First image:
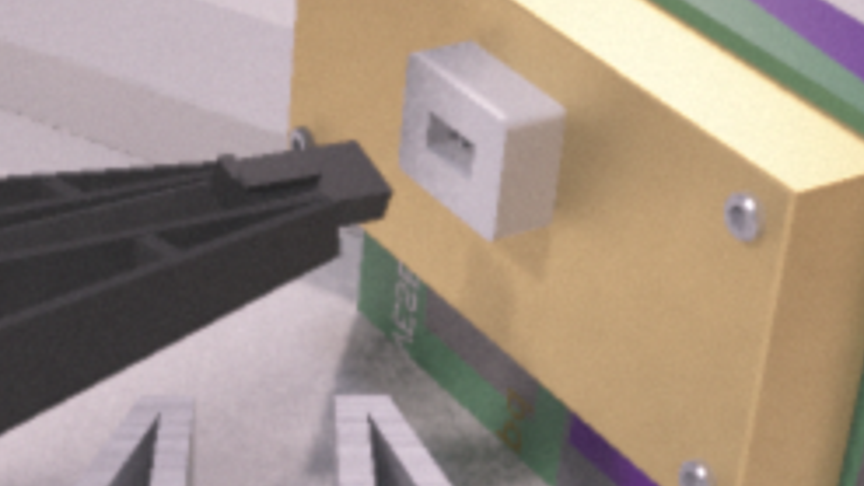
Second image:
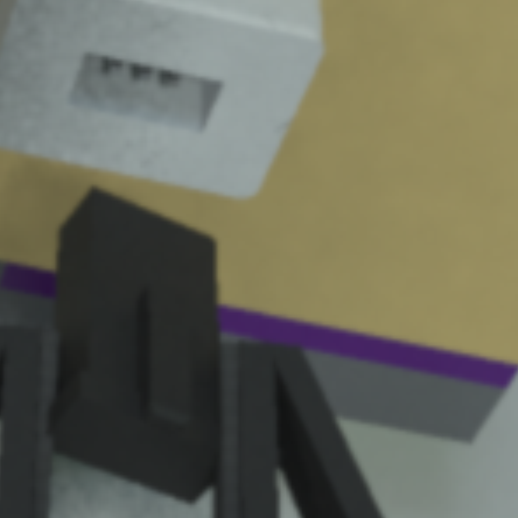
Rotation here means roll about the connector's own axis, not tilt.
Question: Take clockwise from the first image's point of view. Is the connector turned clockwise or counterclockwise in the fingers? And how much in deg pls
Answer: 26 degrees clockwise

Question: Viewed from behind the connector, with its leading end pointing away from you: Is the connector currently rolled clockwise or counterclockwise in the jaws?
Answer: Clockwise

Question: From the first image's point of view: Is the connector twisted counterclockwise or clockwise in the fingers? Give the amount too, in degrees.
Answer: 26 degrees clockwise
